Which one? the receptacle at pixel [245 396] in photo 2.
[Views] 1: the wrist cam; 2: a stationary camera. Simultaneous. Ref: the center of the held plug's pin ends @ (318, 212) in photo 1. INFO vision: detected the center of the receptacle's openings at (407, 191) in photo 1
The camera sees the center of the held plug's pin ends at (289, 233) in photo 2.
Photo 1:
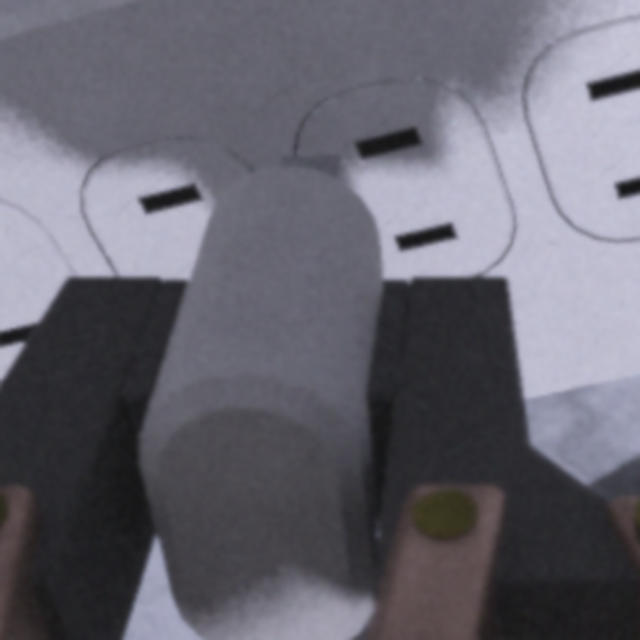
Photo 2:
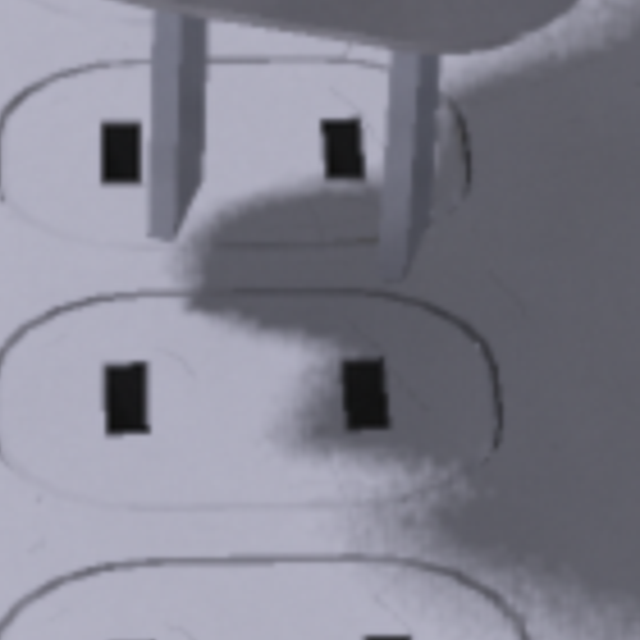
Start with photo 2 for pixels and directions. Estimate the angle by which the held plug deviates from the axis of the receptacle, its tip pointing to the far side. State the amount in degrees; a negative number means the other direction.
3
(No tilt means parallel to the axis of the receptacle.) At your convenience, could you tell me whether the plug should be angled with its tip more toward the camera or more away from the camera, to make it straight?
Toward
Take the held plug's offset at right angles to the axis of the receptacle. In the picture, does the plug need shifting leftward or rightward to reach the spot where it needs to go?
It needs shifting leftward.
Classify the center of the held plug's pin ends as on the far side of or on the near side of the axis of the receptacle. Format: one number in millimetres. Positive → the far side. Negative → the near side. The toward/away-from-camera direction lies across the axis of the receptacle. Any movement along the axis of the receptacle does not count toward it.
9
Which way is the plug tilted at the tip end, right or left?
Left
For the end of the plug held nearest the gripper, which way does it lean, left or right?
right
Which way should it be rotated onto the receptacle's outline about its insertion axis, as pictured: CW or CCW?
CCW
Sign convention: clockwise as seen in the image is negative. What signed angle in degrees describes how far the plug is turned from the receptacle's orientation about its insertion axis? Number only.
-16
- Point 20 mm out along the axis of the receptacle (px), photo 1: (392, 296)
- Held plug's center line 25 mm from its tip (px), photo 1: (295, 343)
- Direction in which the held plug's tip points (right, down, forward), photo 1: [-0.05, -0.58, 0.81]
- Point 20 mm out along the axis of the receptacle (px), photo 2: (242, 61)
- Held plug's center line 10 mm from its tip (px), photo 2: (296, 75)
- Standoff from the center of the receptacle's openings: 5 mm
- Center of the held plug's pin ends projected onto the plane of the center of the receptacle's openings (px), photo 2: (289, 305)
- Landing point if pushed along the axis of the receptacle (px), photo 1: (323, 190)
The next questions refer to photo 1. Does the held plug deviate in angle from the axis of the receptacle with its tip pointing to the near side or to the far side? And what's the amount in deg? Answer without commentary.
Far side, 4°
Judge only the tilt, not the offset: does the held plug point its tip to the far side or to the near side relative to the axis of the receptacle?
Far side
